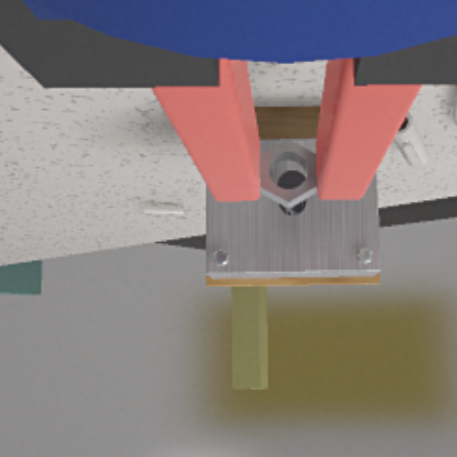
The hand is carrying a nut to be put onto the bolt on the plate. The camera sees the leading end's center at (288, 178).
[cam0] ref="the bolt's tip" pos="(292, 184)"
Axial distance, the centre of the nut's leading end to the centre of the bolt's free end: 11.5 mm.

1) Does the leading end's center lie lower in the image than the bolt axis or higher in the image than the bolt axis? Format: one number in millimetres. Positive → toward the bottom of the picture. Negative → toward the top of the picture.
1
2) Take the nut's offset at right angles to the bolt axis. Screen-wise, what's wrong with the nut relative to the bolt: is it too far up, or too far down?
It's too far down on the screen.
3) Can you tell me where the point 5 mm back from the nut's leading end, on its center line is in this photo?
(288, 173)
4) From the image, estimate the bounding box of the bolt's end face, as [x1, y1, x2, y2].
[277, 169, 307, 199]
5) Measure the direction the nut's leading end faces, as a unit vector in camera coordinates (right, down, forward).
[-0.02, 0.14, 0.99]
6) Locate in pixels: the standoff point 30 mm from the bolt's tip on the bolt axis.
(293, 156)
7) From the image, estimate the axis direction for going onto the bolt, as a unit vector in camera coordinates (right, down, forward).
[-0.02, 0.14, 0.99]
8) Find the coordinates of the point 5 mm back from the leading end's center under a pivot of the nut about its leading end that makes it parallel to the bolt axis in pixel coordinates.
(288, 173)
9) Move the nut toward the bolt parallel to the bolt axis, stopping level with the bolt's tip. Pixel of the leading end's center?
(288, 187)
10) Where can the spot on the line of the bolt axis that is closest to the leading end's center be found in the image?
(292, 174)
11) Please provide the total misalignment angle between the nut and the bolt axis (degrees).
0°
